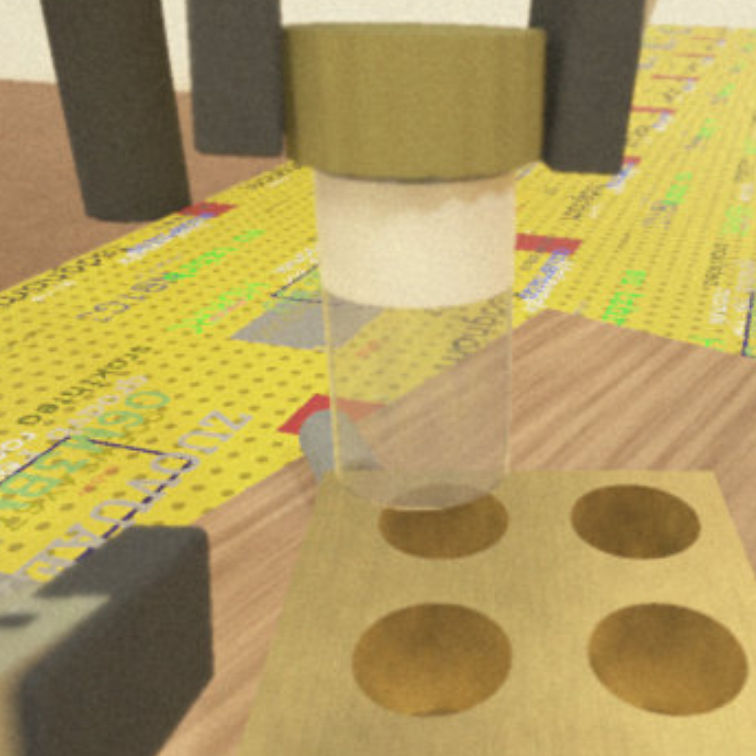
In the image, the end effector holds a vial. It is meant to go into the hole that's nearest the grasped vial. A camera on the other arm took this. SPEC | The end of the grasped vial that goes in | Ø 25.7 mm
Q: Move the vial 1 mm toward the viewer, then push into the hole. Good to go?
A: Not yet. Tilt the vial's rear end 3° toward the viewer, pivoting on its tip. Then make that move, and guide it straight in.
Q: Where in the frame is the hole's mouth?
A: [432, 655]
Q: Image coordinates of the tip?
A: [423, 469]
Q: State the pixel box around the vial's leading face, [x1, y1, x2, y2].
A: [345, 434, 499, 509]
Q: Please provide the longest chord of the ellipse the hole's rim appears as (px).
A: 161 px
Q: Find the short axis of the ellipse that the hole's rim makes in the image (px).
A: 114 px
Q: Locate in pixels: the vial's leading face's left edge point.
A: [345, 472]
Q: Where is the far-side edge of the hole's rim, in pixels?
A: [430, 603]
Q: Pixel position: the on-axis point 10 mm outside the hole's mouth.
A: [430, 609]
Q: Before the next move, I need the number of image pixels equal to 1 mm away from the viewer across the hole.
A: 4.2
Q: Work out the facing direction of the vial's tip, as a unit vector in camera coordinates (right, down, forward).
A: [-0.02, 0.90, 0.44]
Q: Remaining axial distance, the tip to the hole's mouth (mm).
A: 36 mm
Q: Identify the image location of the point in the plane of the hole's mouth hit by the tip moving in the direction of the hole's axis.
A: [430, 651]
